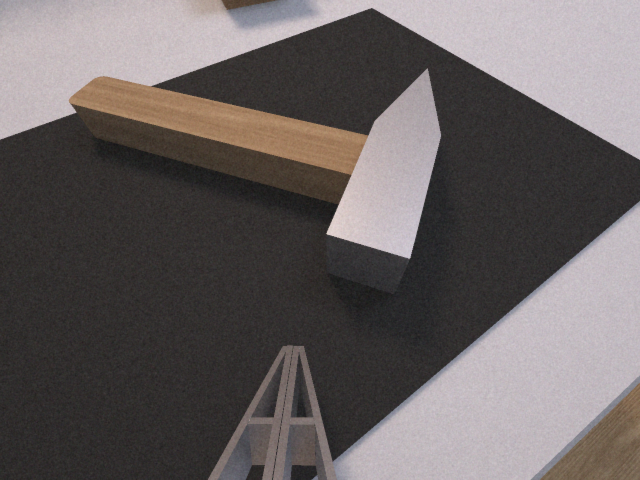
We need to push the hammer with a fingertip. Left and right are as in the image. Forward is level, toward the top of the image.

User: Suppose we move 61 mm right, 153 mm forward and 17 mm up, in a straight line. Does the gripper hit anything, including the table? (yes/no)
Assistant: yes

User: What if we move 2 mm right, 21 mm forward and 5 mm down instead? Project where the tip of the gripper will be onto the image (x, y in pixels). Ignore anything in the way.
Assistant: (303, 304)

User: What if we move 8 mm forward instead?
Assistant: (295, 337)

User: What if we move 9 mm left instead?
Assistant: (265, 361)
